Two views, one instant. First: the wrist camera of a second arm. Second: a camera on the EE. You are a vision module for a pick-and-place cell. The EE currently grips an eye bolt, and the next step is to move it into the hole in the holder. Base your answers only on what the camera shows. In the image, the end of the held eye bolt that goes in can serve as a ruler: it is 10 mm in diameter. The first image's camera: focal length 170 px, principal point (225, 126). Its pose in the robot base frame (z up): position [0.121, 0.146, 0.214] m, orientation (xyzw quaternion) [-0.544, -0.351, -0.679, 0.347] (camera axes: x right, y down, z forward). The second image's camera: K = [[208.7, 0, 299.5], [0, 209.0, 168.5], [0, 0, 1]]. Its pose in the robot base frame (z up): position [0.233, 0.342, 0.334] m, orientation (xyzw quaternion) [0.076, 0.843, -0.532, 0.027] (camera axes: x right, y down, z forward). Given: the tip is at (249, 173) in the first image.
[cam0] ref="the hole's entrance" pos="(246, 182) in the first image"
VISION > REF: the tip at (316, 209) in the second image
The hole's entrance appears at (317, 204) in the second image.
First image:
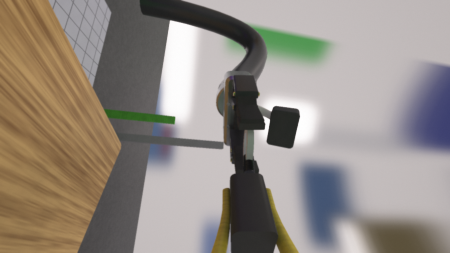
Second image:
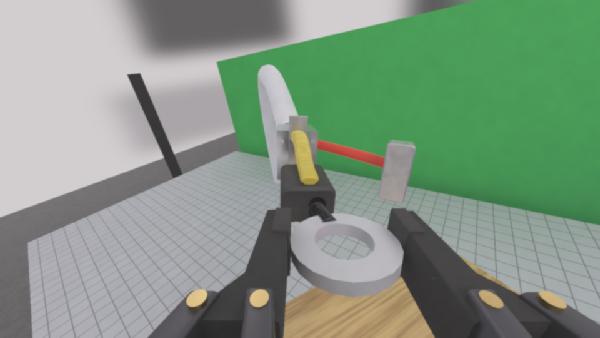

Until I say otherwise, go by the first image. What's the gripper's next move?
Swing the eye bolt's back end 6° left and 10° away from the camera, pivoting on its tip. Shift the eye bolt 2.9 mm left and 3.2 mm toward the camera. Then slide it straight in.
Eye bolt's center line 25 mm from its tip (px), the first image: (248, 151)
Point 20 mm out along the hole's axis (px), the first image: (244, 164)
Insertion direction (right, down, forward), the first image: [0.00, 0.50, -0.86]
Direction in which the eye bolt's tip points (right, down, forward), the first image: [-0.07, 0.65, -0.76]
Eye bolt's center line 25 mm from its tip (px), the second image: (335, 234)
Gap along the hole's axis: 11.5 mm
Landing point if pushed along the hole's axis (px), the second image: (313, 199)
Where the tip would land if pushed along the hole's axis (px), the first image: (251, 184)
